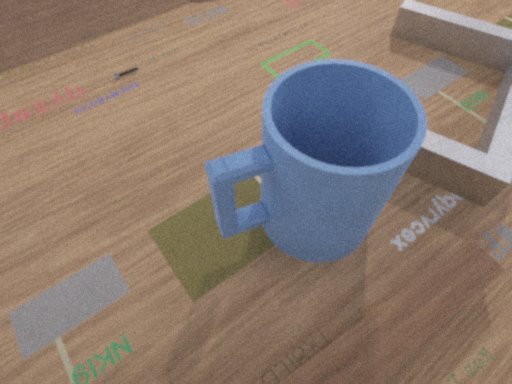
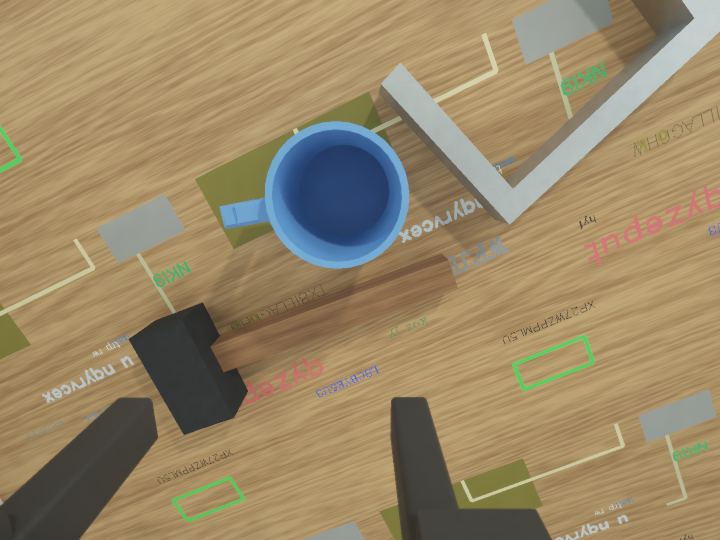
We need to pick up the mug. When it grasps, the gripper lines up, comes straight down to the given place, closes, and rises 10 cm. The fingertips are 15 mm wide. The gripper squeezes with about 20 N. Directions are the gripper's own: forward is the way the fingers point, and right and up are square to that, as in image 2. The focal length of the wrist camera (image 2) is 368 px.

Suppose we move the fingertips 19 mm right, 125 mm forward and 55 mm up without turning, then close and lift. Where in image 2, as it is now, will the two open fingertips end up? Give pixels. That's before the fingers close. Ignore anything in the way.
[289, 202] and [407, 202]

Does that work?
No

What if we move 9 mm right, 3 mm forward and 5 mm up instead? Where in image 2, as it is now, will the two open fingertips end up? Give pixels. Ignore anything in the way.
[188, 398] and [418, 397]

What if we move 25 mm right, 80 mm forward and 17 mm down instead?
[292, 348] and [426, 348]

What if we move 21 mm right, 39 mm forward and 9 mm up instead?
[260, 335] and [437, 335]

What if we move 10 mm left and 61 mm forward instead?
[206, 333] and [357, 332]
